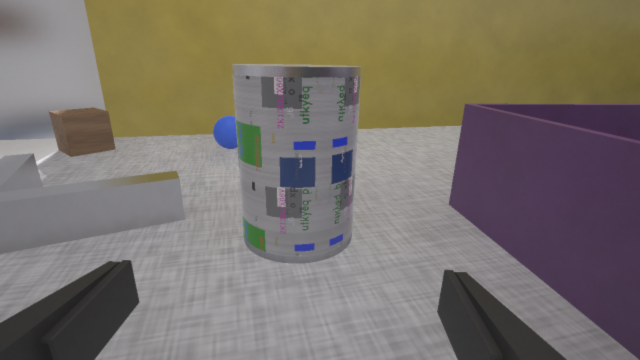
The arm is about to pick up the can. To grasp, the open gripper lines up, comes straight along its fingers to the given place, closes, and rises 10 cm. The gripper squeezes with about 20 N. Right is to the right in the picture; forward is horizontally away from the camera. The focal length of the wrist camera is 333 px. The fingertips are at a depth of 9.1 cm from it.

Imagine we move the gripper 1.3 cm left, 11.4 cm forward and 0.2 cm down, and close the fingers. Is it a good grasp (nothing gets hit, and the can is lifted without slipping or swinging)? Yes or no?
No

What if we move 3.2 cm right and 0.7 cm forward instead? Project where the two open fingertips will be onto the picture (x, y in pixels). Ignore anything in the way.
(258, 267) and (541, 276)

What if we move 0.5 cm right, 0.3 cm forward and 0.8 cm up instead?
(154, 249) and (457, 258)

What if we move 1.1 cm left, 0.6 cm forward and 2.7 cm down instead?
(126, 339) and (386, 348)

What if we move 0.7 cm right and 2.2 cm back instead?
(116, 345) and (509, 359)

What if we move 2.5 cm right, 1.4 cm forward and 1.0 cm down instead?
(240, 282) and (498, 290)

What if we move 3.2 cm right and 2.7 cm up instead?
(246, 190) and (586, 199)

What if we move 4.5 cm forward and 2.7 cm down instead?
(201, 268) and (395, 274)

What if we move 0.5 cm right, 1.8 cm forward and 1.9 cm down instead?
(185, 295) and (427, 303)
